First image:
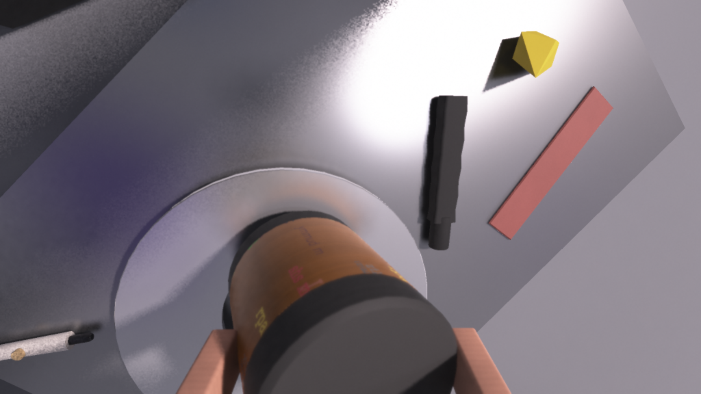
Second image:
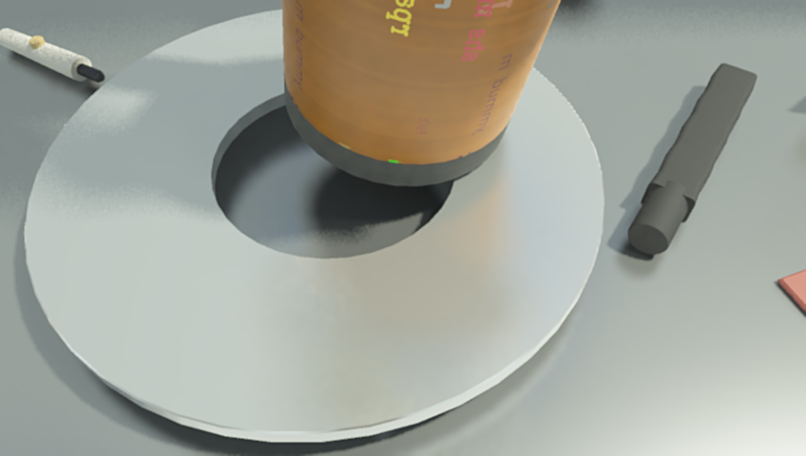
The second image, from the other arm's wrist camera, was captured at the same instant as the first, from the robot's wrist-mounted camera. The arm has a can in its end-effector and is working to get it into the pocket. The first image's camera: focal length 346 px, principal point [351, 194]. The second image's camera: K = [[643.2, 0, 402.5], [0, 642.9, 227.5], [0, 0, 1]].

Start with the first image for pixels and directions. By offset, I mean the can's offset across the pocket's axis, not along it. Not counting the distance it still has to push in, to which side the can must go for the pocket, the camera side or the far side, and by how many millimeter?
To the far side, 25.4 mm.
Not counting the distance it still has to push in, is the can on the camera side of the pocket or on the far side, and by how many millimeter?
On the camera side, 25.4 mm.
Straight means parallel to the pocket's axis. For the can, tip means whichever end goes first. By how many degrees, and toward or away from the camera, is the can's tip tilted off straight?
3 degrees, toward the camera.
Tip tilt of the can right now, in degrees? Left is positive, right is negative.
+10°
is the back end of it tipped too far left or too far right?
right
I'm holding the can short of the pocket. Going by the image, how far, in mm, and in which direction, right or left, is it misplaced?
6.2 mm, right
